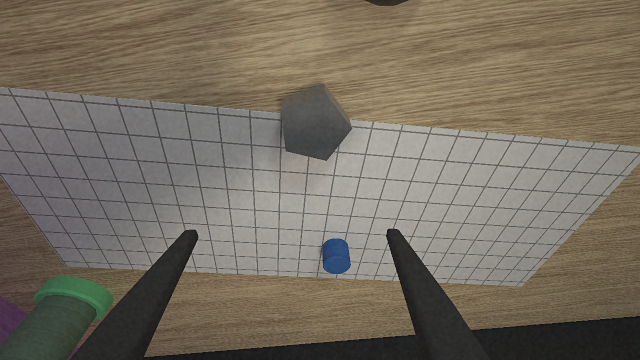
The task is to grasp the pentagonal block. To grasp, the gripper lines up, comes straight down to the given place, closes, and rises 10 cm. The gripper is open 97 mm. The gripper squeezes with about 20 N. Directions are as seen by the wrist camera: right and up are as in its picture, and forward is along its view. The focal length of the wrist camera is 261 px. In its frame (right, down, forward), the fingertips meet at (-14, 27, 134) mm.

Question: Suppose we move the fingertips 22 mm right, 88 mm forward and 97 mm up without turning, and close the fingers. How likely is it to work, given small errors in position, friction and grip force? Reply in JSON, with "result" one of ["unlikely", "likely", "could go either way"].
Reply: {"result": "could go either way"}

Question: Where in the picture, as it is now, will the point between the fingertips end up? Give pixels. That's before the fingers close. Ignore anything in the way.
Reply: (329, 98)

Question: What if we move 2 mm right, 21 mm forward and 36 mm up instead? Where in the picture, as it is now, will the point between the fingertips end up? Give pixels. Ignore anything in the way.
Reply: (300, 165)

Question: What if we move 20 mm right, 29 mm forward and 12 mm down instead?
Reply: (329, 242)
